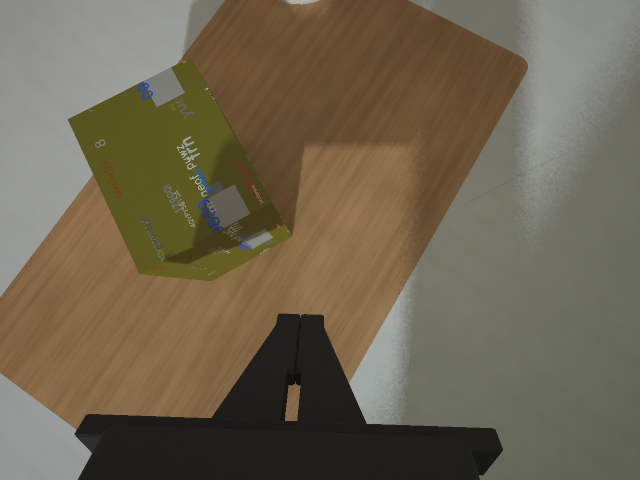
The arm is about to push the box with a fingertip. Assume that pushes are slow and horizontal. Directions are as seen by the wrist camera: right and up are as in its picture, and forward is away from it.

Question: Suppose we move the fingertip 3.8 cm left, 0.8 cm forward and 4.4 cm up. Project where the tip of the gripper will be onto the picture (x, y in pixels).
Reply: (214, 213)

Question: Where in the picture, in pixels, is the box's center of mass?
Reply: (203, 189)

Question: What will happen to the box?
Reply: It slides along with almost no turn.

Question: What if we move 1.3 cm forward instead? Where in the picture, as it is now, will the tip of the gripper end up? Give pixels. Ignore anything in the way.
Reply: (302, 312)

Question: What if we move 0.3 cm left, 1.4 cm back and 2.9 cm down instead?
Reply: (290, 408)
